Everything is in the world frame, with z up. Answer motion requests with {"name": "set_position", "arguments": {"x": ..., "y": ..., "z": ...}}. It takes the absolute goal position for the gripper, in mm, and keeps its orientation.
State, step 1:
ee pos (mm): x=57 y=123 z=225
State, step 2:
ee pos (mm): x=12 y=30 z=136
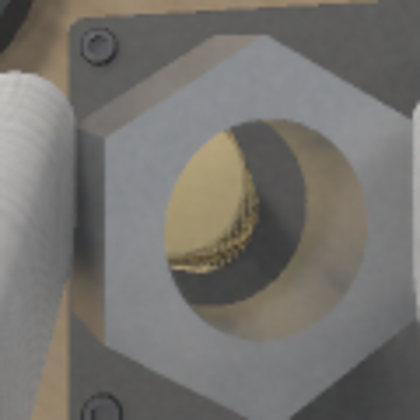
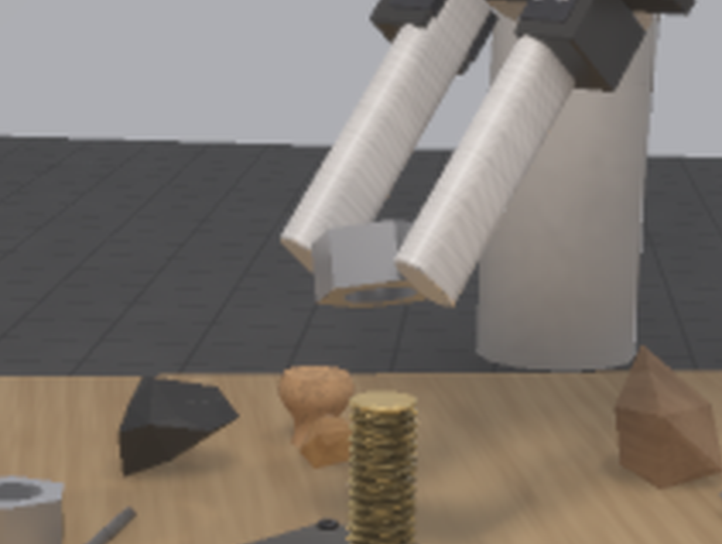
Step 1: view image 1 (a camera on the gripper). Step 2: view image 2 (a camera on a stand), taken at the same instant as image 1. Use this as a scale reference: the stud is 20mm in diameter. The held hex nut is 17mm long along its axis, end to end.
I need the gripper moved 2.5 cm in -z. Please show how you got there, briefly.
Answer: Now at x=12 y=30 z=136
Move by x=0 y=0 z=-25
x: 12 + 0 = 12
y: 30 + 0 = 30
z: 136 - 25 = 111
Answer: {"name": "set_position", "arguments": {"x": 12, "y": 30, "z": 111}}
